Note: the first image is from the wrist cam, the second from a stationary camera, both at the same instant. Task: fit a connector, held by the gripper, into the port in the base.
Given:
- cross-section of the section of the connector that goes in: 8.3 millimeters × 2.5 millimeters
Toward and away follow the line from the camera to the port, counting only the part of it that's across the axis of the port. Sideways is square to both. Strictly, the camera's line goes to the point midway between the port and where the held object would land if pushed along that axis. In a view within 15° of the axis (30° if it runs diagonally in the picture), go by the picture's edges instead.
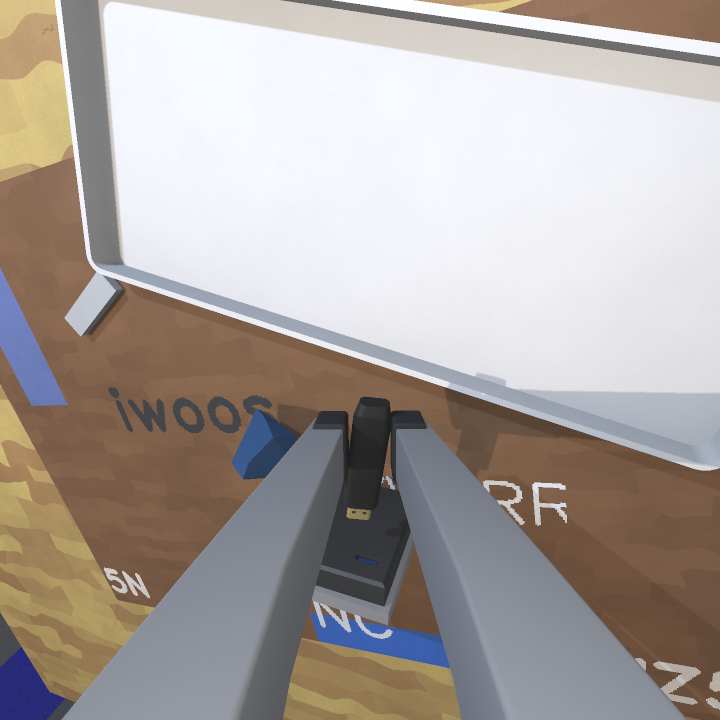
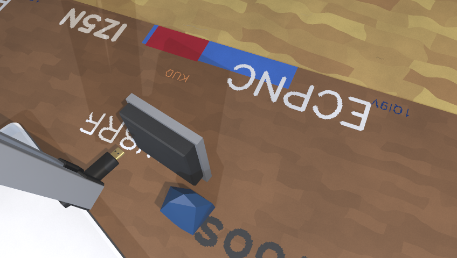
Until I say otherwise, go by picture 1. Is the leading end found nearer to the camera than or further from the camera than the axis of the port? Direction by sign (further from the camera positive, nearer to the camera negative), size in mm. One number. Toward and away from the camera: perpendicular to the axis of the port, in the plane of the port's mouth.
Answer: 4

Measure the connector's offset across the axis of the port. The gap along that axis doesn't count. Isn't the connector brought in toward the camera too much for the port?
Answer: No

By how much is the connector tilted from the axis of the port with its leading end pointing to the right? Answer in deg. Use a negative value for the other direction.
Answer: -7

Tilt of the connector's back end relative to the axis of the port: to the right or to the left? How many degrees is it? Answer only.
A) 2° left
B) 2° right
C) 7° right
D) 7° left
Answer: C

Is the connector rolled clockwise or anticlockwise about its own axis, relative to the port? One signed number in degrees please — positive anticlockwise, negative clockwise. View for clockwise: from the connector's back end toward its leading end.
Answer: 19

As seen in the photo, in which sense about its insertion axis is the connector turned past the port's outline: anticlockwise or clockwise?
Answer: anticlockwise

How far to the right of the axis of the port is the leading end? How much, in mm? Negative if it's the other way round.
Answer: -3

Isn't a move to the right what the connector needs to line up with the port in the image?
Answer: Yes

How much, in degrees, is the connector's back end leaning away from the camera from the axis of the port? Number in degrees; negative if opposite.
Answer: -2
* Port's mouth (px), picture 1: (366,559)
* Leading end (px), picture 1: (358,517)
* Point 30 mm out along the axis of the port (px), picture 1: (366,494)
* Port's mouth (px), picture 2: (132,127)
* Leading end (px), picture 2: (121,150)
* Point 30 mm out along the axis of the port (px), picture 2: (99,160)
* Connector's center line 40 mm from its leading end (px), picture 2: (71,194)
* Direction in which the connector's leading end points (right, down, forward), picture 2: [0.68, -0.66, 0.33]
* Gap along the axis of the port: 16 mm
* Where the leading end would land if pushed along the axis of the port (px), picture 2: (138,132)
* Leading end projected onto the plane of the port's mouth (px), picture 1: (358,549)
